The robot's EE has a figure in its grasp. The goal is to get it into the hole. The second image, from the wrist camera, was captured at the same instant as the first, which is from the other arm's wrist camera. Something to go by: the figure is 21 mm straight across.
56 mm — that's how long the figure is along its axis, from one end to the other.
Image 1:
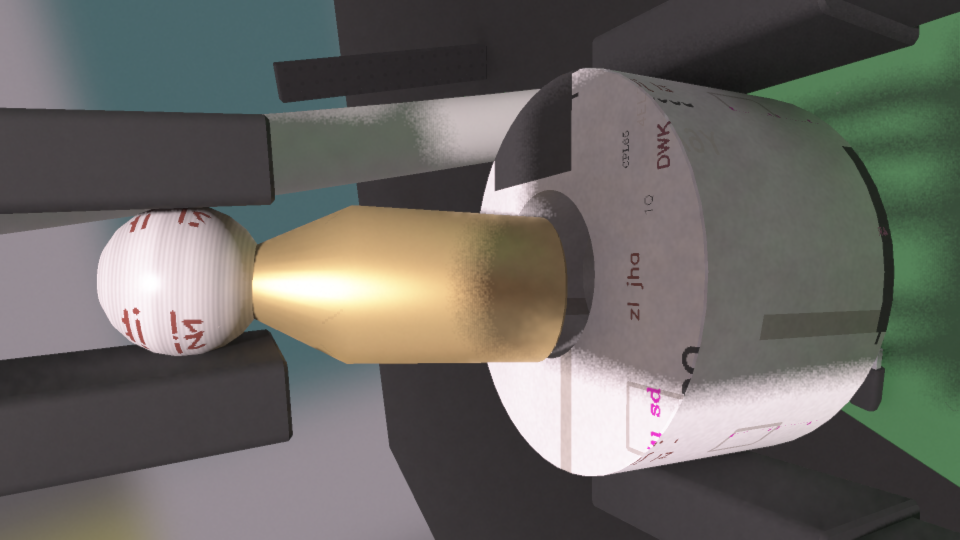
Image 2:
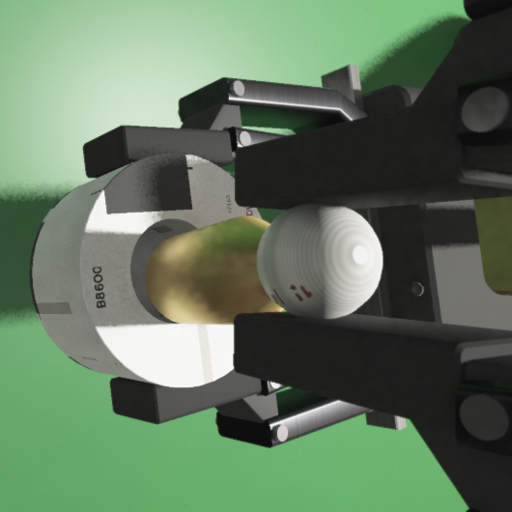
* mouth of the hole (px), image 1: (544, 274)
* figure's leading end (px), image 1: (539, 289)
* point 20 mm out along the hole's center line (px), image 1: (417, 274)
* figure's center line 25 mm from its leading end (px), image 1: (365, 284)
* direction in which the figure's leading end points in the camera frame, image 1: [0.96, 0.04, 0.27]
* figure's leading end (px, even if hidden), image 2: (186, 279)
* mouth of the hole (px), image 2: (175, 270)
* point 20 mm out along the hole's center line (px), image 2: (231, 265)
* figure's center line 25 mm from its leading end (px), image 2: (243, 271)
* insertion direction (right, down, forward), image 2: [-0.48, 0.09, 0.87]
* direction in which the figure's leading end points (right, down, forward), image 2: [-0.33, 0.11, 0.94]
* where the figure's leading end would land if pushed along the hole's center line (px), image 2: (181, 279)
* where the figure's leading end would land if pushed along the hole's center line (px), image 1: (549, 289)
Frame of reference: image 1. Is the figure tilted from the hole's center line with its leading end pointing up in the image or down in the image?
down
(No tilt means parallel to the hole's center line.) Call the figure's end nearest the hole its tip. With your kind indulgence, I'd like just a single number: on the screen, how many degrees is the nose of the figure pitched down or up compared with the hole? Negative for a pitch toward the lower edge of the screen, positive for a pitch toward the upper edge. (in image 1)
-2°
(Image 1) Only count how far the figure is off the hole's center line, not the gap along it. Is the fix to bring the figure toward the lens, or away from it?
Away from the lens, 1.3 mm.
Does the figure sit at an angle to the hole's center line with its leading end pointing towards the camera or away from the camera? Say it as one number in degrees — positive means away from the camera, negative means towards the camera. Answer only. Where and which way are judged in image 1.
-9
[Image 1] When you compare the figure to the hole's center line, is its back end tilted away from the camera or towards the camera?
away
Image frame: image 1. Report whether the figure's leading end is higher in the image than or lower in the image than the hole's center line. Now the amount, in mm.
2.3 mm lower
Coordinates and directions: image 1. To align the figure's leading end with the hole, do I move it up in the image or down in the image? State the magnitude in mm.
2.3 mm up
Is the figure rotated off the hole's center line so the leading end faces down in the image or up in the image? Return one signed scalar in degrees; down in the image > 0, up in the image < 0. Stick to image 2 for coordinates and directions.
+2
